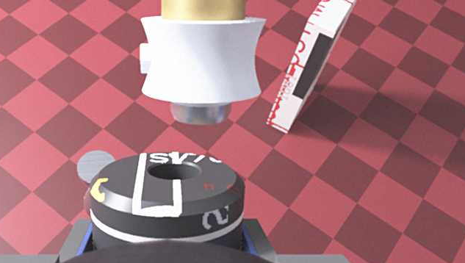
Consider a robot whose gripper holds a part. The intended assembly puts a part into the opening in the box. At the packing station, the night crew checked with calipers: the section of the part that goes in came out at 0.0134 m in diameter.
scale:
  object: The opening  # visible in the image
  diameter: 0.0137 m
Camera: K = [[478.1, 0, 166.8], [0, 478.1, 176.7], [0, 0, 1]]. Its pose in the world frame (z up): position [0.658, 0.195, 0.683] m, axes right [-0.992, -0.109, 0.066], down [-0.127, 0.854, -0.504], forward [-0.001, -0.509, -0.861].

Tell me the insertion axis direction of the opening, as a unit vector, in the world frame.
[-0.12, 0.61, -0.78]
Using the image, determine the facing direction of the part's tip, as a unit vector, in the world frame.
[-0.12, 0.61, -0.78]
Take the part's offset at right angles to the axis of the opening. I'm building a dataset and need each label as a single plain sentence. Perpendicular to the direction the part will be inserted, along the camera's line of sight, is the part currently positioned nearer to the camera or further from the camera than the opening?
It is positioned nearer to the camera.
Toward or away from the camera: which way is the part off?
Toward the camera
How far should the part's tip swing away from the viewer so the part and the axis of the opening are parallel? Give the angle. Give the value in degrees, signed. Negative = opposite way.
0.0
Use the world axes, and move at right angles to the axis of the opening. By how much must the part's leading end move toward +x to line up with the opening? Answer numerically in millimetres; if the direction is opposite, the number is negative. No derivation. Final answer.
6.2
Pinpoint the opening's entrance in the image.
[174, 169]
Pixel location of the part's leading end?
[200, 117]
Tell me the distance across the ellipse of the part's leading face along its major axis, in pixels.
53 px
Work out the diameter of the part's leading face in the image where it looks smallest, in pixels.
13 px
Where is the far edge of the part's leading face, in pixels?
[200, 111]
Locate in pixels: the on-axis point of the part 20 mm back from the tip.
[203, 22]
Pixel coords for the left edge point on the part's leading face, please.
[174, 117]
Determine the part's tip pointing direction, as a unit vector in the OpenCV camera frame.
[0.00, 0.93, 0.37]
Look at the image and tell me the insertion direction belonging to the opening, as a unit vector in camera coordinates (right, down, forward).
[0.00, 0.93, 0.37]
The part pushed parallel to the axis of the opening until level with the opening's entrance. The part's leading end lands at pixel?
[198, 196]
